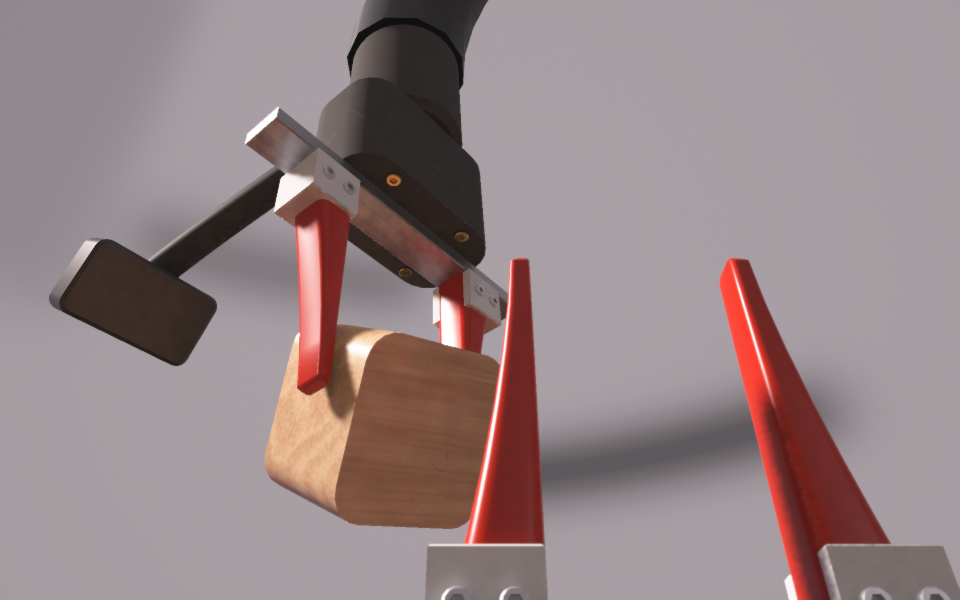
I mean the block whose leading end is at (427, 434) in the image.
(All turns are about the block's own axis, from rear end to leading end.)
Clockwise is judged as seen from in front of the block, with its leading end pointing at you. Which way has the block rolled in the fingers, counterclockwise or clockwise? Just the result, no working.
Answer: Counterclockwise
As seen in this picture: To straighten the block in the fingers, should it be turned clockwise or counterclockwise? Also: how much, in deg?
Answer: 15° clockwise
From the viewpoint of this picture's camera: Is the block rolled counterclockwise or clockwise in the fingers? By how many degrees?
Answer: 15° counterclockwise
